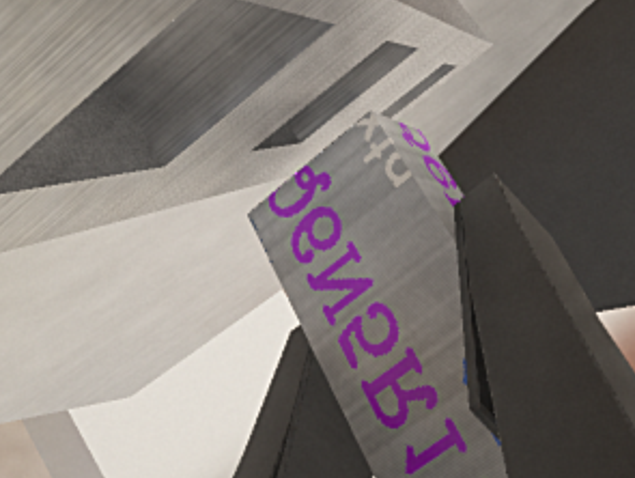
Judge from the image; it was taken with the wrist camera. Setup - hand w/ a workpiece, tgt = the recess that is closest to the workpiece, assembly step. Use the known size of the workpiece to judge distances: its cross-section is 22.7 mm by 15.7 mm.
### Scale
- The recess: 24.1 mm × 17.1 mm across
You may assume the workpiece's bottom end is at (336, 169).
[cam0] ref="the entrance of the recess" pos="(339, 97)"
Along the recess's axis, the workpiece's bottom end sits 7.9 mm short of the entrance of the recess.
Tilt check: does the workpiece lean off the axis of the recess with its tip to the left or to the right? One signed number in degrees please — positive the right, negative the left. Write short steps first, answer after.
Tip at (336, 169)
30 mm back along its center line: (450, 365)
If it were straight, that would be at (463, 353)
The difference has a component of 15.4 px to the left
At about 7.92 px/mm, that's 15.4 / 7.92 = 1.9 mm
Its tail end leans asin(1.9 / 30) = 4° that way, so its tip points to the right
Answer: 4
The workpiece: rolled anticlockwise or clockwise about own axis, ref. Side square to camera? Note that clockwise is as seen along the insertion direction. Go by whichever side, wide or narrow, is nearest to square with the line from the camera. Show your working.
Across its tip, its midline runs from (279, 216) to (396, 119)
Square to the camera, that would run from (266, 211) to (404, 128)
So it's rolled about 22° anticlockwise
Answer: anticlockwise
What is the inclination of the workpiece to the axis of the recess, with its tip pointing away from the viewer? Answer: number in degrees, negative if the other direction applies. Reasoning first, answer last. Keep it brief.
If it were straight, the workpiece would be seen about 83° from end-on
It's seen about 67° from end-on
Its tail end leans 83 - 67 = 16° toward the viewer, so its tip points away from the viewer
Answer: 16
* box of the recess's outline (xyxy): [249, 40, 419, 151]
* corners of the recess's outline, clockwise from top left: (249, 151), (386, 40), (419, 48), (300, 143)
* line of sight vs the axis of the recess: 78 degrees
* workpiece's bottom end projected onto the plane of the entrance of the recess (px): (305, 124)
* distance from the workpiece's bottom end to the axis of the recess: 6.5 mm
